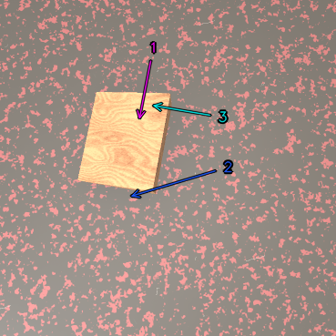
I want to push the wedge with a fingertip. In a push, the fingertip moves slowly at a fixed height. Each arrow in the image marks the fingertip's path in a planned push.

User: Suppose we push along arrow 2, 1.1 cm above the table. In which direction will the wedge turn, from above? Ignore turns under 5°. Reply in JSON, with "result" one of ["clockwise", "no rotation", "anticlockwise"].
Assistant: {"result": "clockwise"}
